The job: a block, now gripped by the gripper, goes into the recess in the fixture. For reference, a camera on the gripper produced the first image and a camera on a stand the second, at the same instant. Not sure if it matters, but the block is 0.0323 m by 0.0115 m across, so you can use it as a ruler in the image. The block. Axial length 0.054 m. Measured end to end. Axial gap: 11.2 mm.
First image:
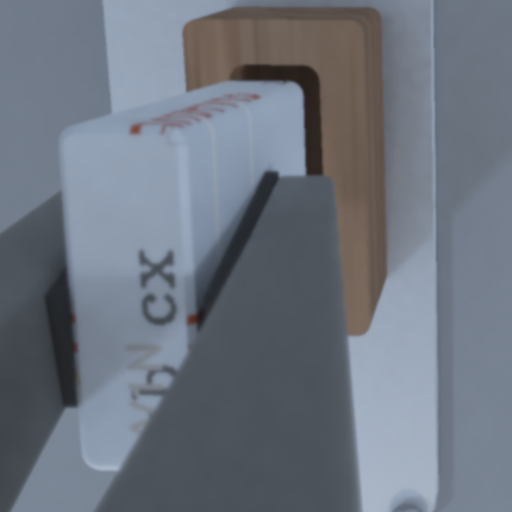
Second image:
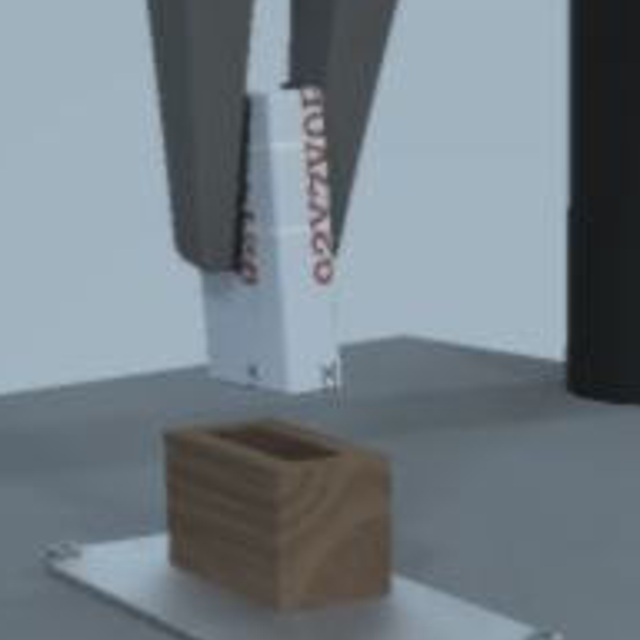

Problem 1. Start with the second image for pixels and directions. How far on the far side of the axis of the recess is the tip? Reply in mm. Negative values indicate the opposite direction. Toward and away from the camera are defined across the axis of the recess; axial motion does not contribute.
0

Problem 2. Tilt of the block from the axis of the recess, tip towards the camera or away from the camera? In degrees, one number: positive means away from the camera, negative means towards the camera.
-2

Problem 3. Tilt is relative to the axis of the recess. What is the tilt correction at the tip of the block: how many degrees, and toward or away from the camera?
2° away from the camera

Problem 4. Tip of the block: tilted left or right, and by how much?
Right by 3°

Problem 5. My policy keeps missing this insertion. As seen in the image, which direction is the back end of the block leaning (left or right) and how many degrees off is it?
Left, 3 degrees

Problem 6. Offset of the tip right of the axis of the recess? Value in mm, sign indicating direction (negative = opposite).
0

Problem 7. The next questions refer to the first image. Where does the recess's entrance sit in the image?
(279, 183)

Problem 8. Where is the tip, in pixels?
(264, 203)

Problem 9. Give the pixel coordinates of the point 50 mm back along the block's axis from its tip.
(143, 295)

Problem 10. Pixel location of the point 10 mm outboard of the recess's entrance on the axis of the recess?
(265, 198)

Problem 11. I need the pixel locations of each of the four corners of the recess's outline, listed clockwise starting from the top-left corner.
(228, 64), (319, 64), (327, 296), (241, 296)

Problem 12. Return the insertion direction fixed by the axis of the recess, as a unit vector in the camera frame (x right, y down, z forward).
[0.01, -0.27, 0.96]

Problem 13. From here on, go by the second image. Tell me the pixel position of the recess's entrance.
(274, 443)

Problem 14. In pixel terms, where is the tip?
(274, 384)

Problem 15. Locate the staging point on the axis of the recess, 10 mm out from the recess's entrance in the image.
(273, 391)

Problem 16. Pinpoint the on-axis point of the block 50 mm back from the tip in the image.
(253, 111)

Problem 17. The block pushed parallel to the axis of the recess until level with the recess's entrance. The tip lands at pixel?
(275, 443)

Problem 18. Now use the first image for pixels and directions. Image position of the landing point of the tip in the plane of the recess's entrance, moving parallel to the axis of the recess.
(279, 186)
